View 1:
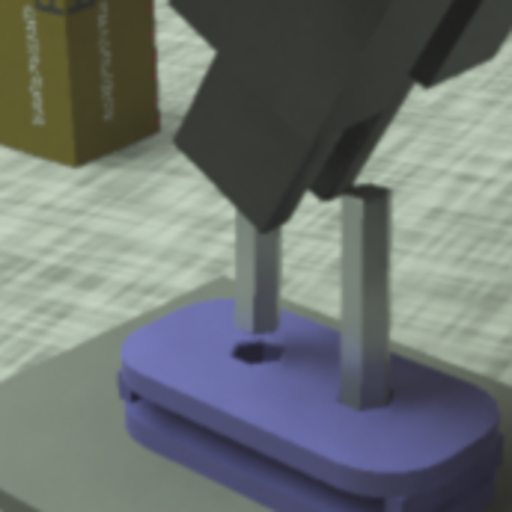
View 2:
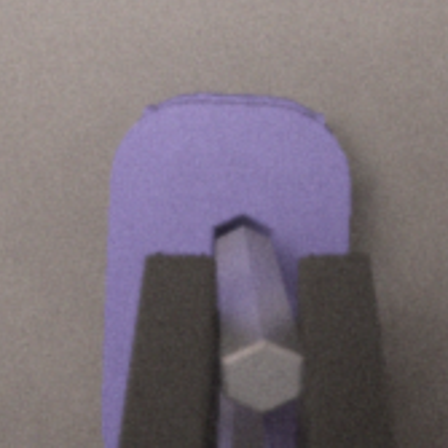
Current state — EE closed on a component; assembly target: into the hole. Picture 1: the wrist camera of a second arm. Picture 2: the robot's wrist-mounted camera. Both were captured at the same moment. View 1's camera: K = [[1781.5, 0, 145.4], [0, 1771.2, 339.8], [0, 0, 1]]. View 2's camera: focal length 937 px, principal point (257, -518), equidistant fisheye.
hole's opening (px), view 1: (257, 351)
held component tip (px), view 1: (257, 326)
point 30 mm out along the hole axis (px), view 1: (253, 183)
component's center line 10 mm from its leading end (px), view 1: (258, 270)
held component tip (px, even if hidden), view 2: (243, 252)
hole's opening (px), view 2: (242, 244)
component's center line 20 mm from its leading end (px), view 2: (250, 298)
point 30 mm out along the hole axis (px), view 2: (237, 313)
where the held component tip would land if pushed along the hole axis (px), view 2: (243, 244)
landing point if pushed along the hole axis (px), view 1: (258, 350)
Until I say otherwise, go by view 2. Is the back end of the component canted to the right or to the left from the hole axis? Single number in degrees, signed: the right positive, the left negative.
3
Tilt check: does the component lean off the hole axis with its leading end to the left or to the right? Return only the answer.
left
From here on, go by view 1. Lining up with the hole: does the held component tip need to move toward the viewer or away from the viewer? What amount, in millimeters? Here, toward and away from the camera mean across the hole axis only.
0 mm
